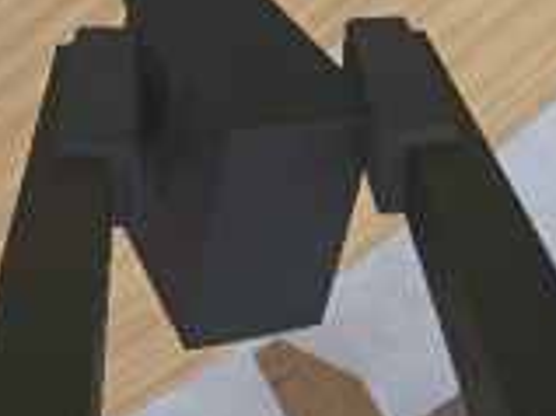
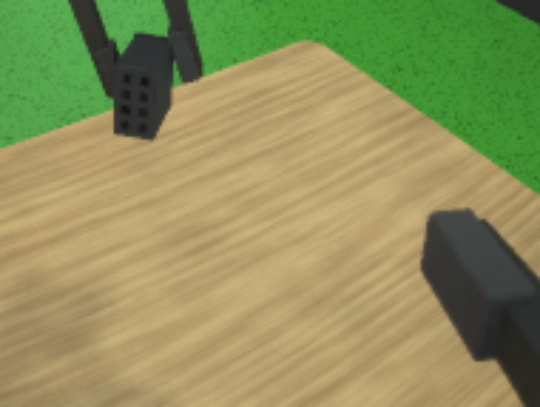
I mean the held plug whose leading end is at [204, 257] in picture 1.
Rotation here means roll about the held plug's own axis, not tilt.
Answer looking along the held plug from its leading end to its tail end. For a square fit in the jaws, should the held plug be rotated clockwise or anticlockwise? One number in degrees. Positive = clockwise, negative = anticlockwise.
-19
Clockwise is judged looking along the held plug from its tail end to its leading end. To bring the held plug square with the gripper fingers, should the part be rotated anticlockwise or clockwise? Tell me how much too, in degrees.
Clockwise, 19°
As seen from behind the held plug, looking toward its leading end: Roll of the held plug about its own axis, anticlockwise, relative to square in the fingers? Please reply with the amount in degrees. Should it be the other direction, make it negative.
19
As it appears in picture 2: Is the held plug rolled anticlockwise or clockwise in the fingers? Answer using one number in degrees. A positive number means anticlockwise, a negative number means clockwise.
-19
